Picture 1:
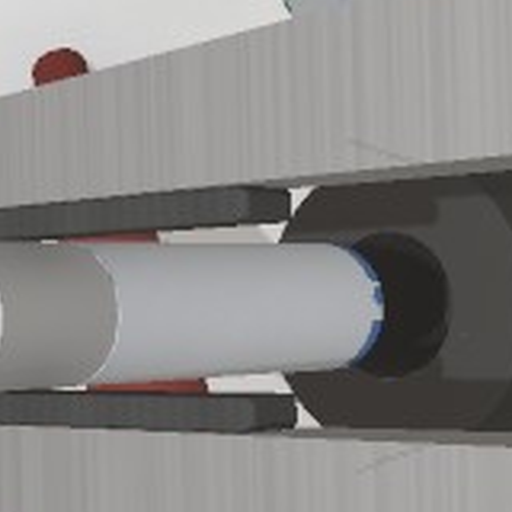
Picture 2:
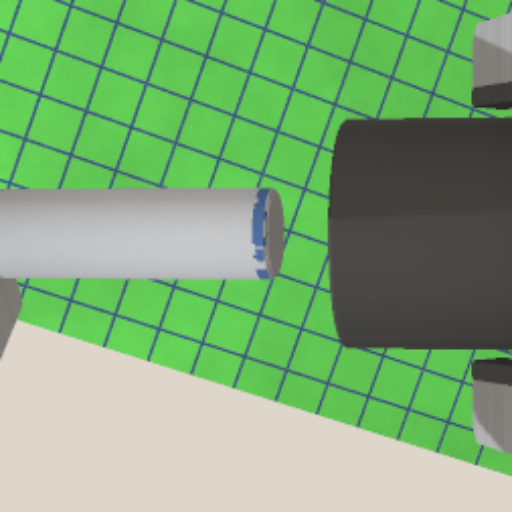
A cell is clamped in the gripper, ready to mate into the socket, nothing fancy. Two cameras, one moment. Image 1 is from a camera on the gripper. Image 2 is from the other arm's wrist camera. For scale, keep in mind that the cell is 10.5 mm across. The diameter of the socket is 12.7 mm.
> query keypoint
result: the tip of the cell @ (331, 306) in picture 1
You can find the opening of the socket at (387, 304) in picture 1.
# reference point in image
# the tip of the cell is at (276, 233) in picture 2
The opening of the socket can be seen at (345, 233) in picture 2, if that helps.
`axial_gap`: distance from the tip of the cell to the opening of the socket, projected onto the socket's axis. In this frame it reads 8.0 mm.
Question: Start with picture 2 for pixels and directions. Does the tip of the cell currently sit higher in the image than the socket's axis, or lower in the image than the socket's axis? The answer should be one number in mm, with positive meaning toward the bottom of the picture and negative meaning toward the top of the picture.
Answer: 0.0
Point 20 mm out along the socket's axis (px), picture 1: (241, 309)
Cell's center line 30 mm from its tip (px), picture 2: (25, 233)
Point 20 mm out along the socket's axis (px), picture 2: (174, 233)
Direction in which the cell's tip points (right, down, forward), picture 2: [1.00, 0.00, -0.10]
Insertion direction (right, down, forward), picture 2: [1.00, 0.00, -0.10]
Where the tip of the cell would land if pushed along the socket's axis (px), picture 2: (345, 233)
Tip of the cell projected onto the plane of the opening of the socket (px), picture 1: (387, 304)
